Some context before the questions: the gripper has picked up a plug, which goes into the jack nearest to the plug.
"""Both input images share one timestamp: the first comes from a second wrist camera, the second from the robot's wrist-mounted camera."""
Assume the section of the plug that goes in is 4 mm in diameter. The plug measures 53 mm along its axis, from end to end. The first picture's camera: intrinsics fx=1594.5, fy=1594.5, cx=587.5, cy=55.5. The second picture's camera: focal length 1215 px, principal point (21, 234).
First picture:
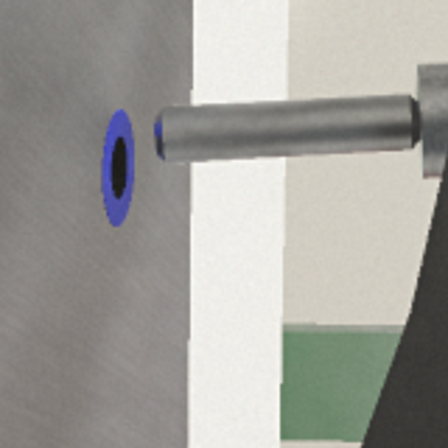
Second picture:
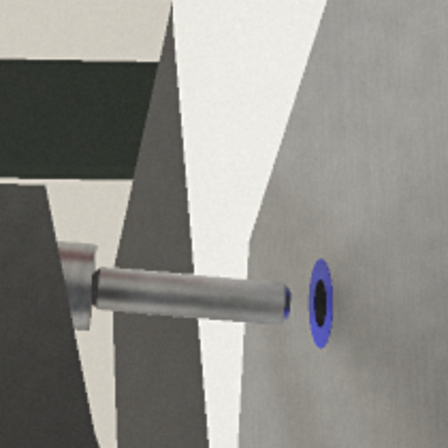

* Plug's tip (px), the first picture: (157, 135)
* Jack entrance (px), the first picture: (118, 167)
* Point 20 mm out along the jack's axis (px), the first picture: (412, 172)
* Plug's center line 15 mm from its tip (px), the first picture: (376, 123)
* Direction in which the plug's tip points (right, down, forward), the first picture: [-0.99, 0.05, -0.14]
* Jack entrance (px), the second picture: (320, 303)
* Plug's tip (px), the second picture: (288, 304)
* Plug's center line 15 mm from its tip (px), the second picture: (124, 290)
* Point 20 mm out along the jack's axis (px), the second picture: (98, 300)
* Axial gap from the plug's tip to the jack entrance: 2.3 mm
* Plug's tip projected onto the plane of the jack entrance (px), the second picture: (313, 304)
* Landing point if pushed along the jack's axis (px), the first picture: (123, 135)
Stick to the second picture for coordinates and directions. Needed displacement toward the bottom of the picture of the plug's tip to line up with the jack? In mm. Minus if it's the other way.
-0.1
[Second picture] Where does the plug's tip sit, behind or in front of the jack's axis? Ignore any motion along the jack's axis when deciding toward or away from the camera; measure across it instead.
Behind
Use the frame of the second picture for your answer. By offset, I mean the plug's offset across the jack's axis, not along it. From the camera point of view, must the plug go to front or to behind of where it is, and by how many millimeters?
To front, 2.4 mm
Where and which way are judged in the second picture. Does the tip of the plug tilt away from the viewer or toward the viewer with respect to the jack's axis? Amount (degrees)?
Toward, 7°
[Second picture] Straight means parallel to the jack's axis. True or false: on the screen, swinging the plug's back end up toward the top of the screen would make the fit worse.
True
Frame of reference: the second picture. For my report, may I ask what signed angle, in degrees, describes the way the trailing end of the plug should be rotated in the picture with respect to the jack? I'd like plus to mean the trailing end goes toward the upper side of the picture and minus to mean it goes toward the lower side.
-4°
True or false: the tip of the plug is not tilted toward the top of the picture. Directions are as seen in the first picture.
True
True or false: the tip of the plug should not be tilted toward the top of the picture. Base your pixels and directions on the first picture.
False
